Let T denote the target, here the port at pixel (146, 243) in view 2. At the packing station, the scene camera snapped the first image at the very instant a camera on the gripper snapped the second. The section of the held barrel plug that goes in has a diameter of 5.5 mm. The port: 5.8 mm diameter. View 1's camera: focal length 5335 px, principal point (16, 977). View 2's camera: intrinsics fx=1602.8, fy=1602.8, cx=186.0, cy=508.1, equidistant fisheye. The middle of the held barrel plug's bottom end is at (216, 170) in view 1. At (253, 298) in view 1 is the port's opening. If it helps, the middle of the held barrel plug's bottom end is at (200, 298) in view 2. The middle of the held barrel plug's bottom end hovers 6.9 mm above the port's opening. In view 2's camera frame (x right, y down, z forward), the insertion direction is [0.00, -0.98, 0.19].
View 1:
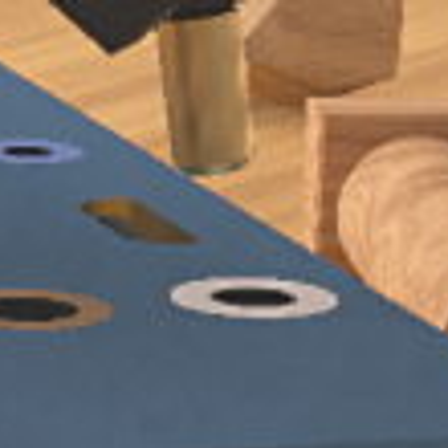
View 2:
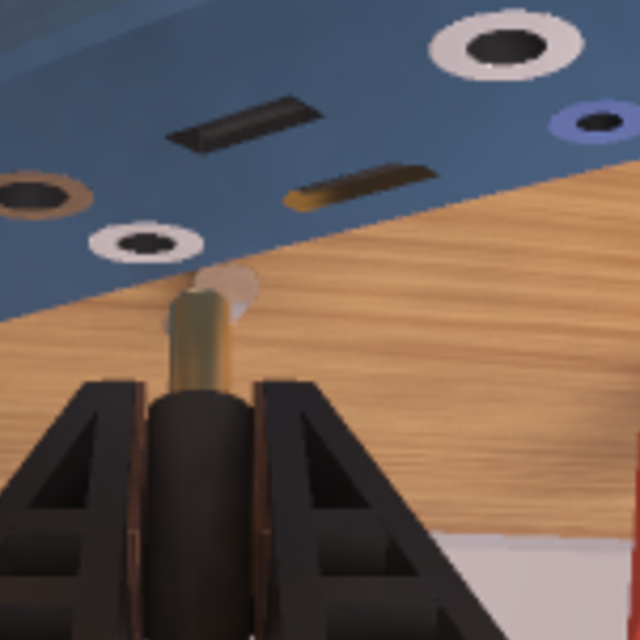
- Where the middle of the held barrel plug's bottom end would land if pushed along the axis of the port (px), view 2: (200, 226)
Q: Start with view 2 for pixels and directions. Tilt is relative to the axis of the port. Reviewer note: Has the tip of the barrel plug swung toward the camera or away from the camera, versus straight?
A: The tip has swung 10° away from the camera.
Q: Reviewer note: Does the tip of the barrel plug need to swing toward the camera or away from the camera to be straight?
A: The tip needs to swing 10° toward the camera.
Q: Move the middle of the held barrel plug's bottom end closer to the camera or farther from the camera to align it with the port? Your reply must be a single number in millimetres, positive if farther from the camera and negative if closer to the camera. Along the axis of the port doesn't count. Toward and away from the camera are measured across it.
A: 4.6
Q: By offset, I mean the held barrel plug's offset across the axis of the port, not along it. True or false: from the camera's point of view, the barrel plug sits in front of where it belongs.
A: True
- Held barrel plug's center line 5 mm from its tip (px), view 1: (206, 94)
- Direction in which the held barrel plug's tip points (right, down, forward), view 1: [0.13, 0.95, 0.30]
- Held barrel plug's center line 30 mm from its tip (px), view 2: (198, 623)
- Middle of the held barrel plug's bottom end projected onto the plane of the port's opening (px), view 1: (211, 274)
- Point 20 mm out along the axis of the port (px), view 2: (144, 453)
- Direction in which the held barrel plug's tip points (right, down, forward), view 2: [0.01, -0.94, 0.35]
